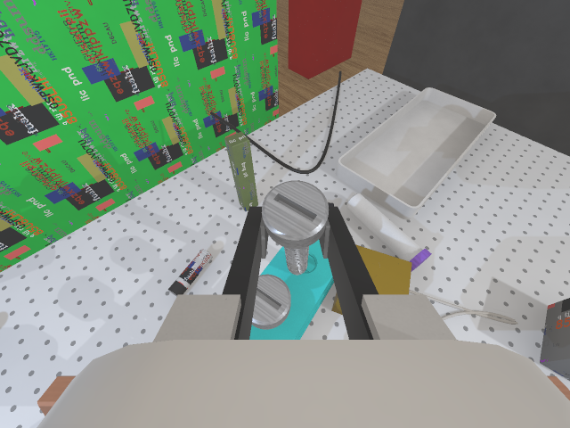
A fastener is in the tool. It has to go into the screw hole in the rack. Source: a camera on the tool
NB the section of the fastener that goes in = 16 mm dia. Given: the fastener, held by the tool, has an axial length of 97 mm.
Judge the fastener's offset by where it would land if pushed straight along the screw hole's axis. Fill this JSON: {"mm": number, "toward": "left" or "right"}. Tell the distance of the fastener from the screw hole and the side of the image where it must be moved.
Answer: {"mm": 5.9, "toward": "right"}

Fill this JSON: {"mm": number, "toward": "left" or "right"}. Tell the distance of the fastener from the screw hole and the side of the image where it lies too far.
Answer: {"mm": 5.9, "toward": "left"}

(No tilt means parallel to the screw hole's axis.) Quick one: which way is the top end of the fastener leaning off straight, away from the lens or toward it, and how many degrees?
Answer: Toward the lens, 9°

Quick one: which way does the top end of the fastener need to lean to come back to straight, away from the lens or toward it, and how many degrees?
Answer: Away from the lens, 9°

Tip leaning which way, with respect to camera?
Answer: Away from the camera.

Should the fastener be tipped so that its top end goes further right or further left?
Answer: right

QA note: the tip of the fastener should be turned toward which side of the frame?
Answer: Left

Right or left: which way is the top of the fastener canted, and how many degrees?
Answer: Left, 2 degrees

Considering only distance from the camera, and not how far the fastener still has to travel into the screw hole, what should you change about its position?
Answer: Move it farther from the camera

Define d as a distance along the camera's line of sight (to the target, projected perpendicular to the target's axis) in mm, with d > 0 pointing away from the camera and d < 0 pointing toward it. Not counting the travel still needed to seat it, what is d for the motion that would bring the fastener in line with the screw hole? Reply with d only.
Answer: 5.7

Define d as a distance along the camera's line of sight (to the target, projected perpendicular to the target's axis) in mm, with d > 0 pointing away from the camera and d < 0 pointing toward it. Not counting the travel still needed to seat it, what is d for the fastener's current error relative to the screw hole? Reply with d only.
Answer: -5.7
